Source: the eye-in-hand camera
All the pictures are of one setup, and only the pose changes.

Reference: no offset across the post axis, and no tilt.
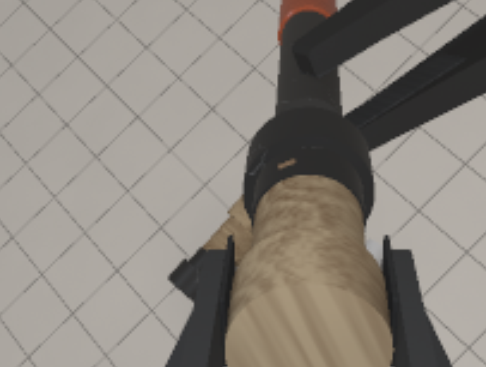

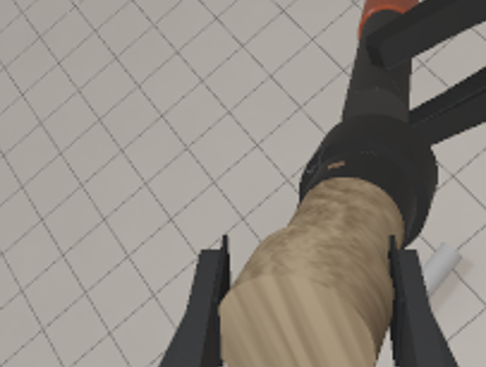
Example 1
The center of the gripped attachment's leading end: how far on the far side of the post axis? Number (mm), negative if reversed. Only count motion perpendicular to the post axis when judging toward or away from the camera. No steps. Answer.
0
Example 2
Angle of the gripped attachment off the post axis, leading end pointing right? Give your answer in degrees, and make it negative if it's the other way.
9
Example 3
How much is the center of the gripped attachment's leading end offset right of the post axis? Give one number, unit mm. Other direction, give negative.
2
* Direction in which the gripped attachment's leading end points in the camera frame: [0.26, -0.52, 0.81]

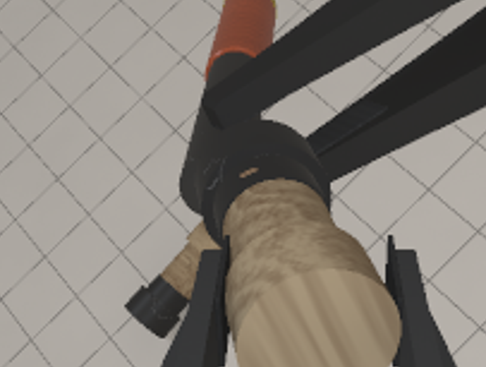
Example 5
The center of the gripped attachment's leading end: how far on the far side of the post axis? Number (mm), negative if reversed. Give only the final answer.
-6
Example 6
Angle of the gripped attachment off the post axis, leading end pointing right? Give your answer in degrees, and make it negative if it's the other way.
-11
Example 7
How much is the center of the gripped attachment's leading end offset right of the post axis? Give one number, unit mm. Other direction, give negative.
9
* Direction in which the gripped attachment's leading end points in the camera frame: [-0.22, -0.49, 0.85]

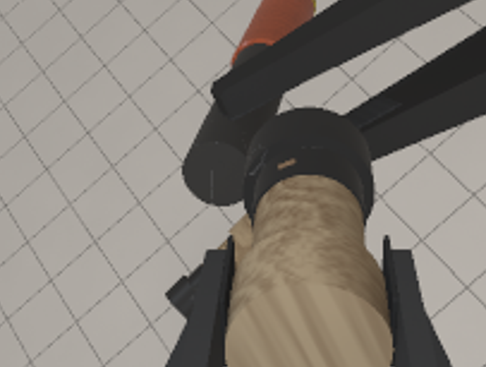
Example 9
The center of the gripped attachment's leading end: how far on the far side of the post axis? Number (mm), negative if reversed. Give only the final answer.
-11
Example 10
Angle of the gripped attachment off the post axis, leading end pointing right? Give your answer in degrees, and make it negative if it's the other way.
-6
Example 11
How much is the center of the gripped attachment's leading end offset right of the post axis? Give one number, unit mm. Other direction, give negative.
18
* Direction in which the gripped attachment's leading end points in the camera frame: [-0.01, -0.56, 0.83]

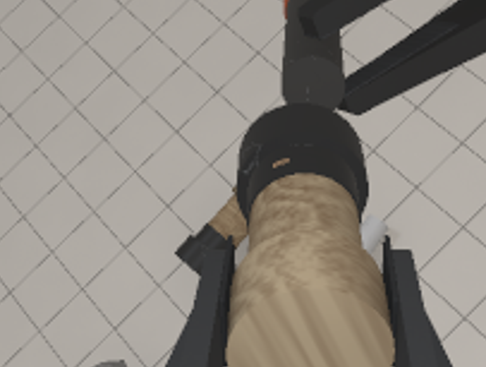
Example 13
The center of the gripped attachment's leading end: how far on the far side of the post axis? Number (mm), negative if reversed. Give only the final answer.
1
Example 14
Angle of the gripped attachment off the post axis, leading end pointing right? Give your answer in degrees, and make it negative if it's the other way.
-2
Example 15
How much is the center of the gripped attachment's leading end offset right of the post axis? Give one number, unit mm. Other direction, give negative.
-3
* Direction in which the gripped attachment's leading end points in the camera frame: [-0.04, -0.58, 0.81]

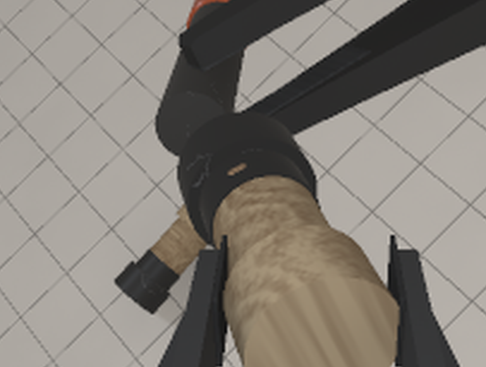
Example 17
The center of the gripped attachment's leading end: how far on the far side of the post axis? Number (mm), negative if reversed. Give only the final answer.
3
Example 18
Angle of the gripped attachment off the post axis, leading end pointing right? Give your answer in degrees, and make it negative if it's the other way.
-16
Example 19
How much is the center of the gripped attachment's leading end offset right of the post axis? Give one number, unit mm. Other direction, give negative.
12
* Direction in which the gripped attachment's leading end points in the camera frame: [-0.29, -0.53, 0.80]

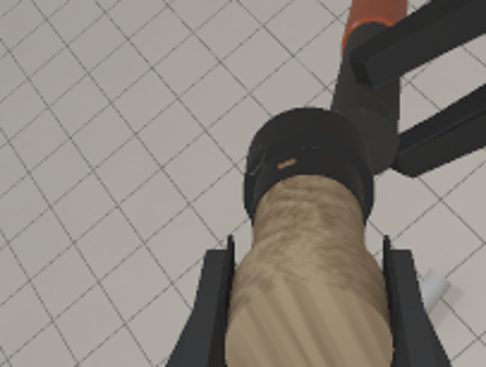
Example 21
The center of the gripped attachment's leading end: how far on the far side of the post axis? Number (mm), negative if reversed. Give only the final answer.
5
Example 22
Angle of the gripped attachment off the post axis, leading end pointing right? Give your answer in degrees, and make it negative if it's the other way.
-7
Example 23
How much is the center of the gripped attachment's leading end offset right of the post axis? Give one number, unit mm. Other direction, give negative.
-10
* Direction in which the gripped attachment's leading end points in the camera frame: [-0.01, -0.56, 0.83]

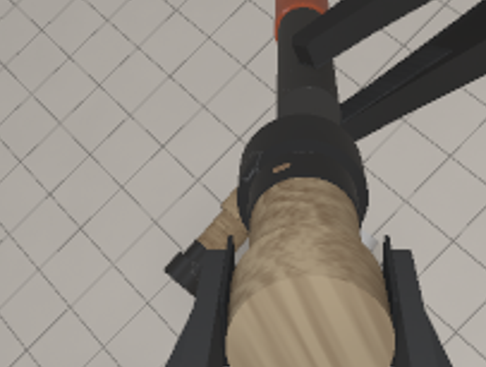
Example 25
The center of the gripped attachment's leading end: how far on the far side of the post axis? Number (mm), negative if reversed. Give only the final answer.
-2
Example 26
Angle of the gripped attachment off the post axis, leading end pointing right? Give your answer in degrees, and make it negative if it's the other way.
0
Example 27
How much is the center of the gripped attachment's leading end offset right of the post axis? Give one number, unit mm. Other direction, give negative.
-2
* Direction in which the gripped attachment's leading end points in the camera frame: [-0.04, -0.52, 0.85]
